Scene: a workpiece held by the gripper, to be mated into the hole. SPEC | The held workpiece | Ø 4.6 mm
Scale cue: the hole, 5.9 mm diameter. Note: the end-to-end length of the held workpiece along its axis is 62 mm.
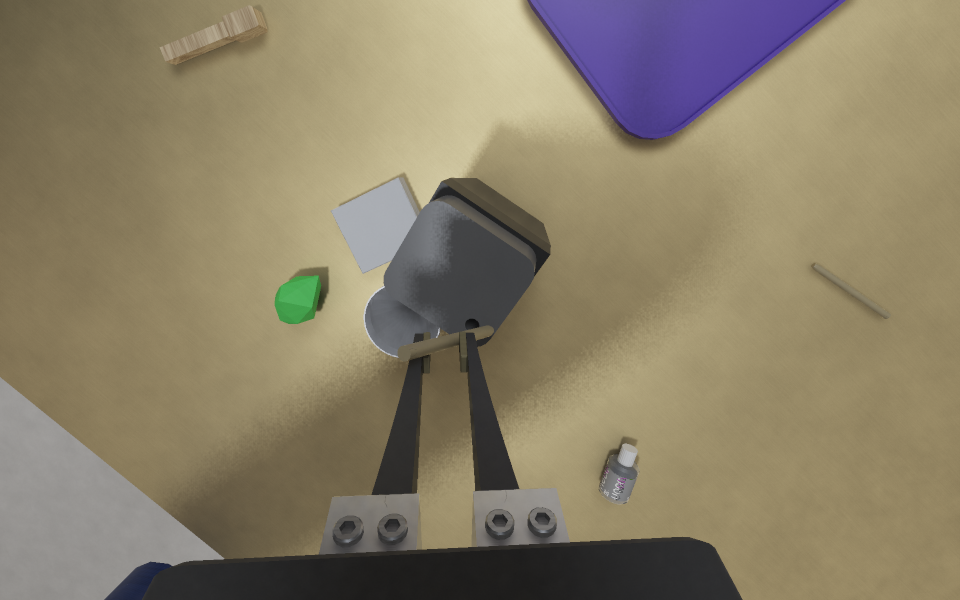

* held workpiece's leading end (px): [490, 330]
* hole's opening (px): [472, 325]
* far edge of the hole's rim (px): [469, 331]
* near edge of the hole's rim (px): [474, 319]
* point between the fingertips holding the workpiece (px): [444, 339]
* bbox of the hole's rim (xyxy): [465, 318, 479, 332]
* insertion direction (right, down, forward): [0.15, -0.32, 0.94]
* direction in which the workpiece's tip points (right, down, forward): [0.42, -0.05, 0.90]
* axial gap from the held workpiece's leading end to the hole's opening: 1.2 mm
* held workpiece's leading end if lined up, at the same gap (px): [471, 326]
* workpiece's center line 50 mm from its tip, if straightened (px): [469, 392]
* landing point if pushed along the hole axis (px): [490, 329]
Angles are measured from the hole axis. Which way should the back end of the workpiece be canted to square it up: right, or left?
It should be canted right.
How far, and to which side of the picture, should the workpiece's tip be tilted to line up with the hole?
21° to the left
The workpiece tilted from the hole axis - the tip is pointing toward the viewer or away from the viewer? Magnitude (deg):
away, 8 degrees
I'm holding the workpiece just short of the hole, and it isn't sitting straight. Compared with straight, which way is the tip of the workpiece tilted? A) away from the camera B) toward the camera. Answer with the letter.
A
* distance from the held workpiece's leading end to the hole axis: 7.8 mm
